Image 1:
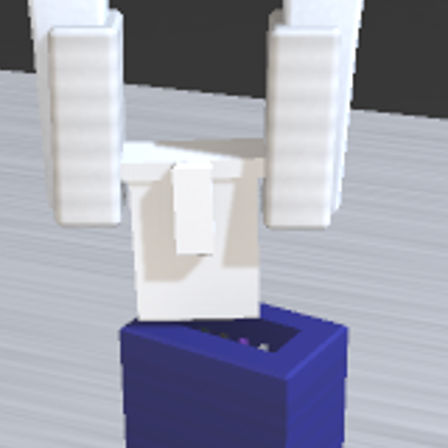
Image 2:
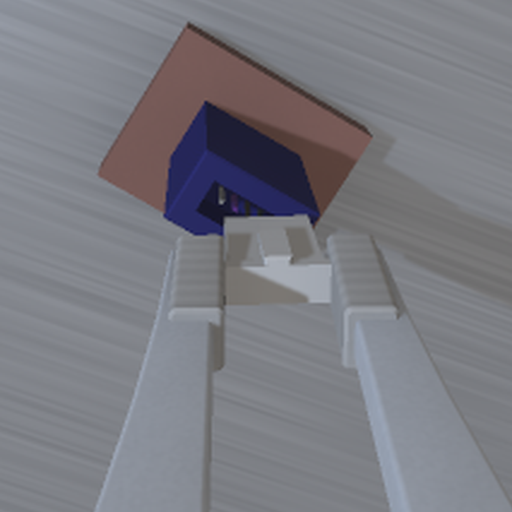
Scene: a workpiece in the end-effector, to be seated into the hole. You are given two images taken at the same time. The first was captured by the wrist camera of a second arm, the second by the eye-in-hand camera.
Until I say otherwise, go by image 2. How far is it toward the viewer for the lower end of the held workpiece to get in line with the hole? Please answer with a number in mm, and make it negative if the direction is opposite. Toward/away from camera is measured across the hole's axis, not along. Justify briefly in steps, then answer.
Image 2: leading end at (266, 230), hole at (242, 217)
Image 1: leading end at (199, 310), hole at (233, 325)
Let g be the gap along the axis, d the offset away from image 2's camera, and s the offset to the right in image 2
s ≈ 3.4 mm
In image 2 it looks 2.5 mm out along the axis: 0.39 g + 0.92 d - 0.03 s = 2.5
In image 1 it looks 1.7 mm out along the axis: 0.88 g + 0.47 d - 0.06 s = 1.7
Solving: g = 0.8 mm, d = 2.5 mm
Final answer: 2.5

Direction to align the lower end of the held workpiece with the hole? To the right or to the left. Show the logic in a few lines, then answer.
Leading end at (266, 230), hole at (242, 217)
Gap along the axis ≈ 0.8 mm
Pushed straight in, it lands at (265, 228)
Its miss has a component of 21.3 px to the right
Scale that way ≈ 6.35 px/mm
Offset = 21.3 / 6.35 = 3.4 mm
Final answer: Left

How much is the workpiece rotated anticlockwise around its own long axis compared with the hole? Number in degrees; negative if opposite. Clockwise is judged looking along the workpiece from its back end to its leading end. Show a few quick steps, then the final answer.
Across its leading end, its midline runs from (224, 232) to (307, 229)
Matched to the hole, that would run from (230, 211) to (301, 250)
So it's rolled about 32° anticlockwise
Final answer: 32

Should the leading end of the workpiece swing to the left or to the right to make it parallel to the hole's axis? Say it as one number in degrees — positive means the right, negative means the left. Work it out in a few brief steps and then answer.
Leading end at (266, 230)
10 mm back along its center line: (272, 258)
If it were straight, that would be at (271, 259)
The difference has a component of 1.4 px to the right
At about 6.87 px/mm, that's 1.4 / 6.87 = 0.2 mm
Its back end leans asin(0.2 / 10) = 1° that way, so its leading end points to the left
Final answer: 1
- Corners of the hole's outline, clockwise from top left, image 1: (165, 320), (194, 299), (302, 330), (274, 353)
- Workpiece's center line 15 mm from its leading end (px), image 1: (193, 181)
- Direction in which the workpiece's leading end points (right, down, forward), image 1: [0.07, 0.84, 0.54]
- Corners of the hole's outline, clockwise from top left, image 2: (214, 180), (289, 223), (269, 253), (195, 211)
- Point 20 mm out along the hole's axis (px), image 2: (249, 275)
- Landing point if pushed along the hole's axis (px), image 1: (199, 317)
